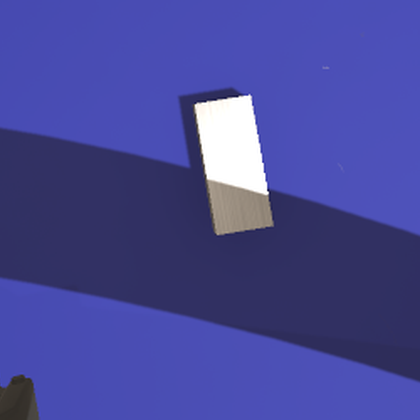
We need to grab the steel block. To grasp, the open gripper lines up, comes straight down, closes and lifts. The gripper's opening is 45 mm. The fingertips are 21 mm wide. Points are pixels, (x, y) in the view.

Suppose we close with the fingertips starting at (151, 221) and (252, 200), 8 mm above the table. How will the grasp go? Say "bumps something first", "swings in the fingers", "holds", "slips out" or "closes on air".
bumps something first
